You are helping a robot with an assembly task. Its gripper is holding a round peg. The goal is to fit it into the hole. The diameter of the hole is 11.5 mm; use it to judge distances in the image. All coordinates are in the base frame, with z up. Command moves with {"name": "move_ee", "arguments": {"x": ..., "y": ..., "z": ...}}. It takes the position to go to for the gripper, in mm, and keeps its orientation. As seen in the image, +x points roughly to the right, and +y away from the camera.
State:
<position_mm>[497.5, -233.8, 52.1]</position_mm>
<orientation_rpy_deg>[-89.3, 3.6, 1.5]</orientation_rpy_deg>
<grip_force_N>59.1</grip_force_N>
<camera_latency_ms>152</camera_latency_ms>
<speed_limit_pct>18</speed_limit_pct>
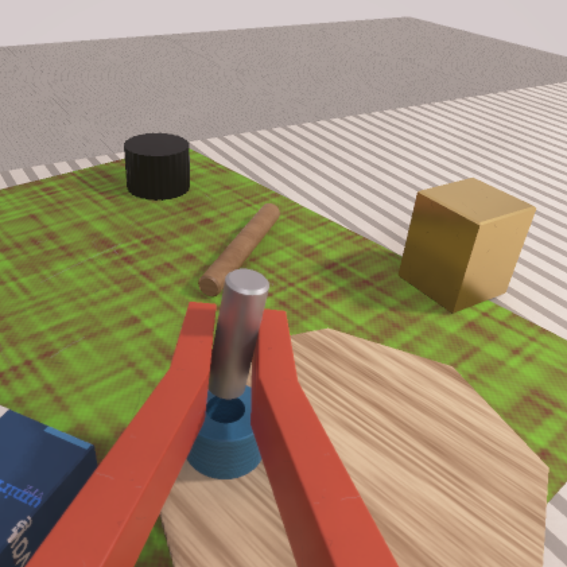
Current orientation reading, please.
[-89.3, 3.6, 1.5]
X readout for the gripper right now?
497.5
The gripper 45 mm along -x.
{"name": "move_ee", "arguments": {"x": 452.5, "y": -233.8, "z": 52.1}}
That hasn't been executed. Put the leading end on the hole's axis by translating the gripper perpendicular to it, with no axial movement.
{"name": "move_ee", "arguments": {"x": 497.8, "y": -234.5, "z": 52.1}}
